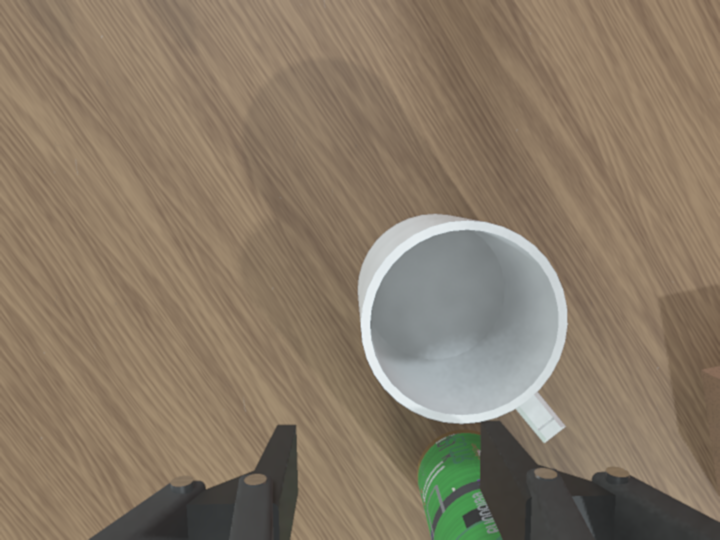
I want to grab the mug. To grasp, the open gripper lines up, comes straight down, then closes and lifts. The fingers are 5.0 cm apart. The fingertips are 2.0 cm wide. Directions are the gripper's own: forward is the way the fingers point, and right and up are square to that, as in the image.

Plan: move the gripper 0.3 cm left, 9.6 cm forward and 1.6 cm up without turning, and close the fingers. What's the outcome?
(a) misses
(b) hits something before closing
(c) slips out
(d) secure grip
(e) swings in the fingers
d

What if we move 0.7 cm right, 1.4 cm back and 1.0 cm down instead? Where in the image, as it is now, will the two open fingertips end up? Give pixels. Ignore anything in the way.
(321, 520) and (520, 516)

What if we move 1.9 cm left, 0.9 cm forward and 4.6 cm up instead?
(227, 289) and (407, 287)
